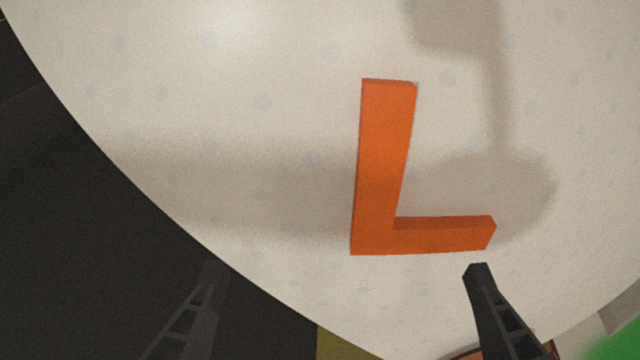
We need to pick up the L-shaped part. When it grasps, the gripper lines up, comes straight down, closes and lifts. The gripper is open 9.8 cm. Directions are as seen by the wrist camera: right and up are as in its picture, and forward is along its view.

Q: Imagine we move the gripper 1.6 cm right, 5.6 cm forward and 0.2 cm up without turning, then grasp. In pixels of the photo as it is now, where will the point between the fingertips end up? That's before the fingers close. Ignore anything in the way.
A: (367, 240)

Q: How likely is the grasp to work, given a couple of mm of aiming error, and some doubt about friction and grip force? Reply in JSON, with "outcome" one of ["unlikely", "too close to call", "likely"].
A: {"outcome": "unlikely"}

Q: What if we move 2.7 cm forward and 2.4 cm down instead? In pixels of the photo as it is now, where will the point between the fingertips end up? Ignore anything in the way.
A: (344, 301)

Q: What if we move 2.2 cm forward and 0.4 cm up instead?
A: (346, 251)

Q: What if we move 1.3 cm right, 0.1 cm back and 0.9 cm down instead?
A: (384, 295)

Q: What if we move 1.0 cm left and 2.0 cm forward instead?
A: (323, 260)

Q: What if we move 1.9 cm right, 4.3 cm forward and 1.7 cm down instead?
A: (376, 276)

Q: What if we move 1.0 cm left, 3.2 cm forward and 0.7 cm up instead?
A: (323, 240)

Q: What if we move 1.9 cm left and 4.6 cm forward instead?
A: (308, 247)

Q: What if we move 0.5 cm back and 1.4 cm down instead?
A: (351, 312)
